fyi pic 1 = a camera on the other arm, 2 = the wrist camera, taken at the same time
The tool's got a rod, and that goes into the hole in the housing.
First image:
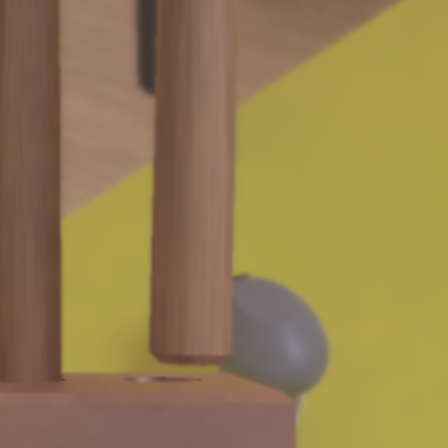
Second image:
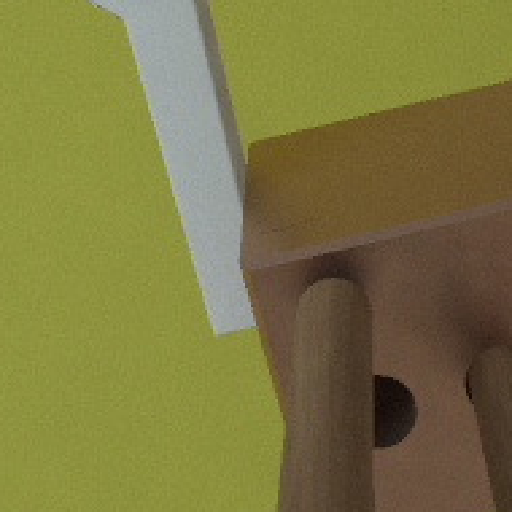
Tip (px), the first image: [189, 363]
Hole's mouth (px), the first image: [160, 379]
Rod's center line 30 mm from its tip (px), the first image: [197, 27]
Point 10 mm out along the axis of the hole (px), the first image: [159, 277]
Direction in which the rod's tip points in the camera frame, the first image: [-0.03, 1.00, -0.04]
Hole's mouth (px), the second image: [376, 412]
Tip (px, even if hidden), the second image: [334, 309]
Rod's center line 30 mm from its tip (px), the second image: [327, 454]
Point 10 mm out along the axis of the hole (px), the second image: [380, 461]
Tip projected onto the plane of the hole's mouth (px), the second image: [334, 300]
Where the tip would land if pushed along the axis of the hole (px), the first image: [189, 388]
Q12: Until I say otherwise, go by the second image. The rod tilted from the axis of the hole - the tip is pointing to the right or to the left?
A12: Right
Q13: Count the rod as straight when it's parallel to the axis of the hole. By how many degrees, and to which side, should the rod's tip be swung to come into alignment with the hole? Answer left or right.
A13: 2 degrees, left
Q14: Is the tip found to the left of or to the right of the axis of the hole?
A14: Left
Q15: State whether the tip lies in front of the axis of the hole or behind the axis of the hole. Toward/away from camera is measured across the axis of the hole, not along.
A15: In front
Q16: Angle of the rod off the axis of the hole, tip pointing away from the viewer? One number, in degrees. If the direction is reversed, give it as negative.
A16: 1
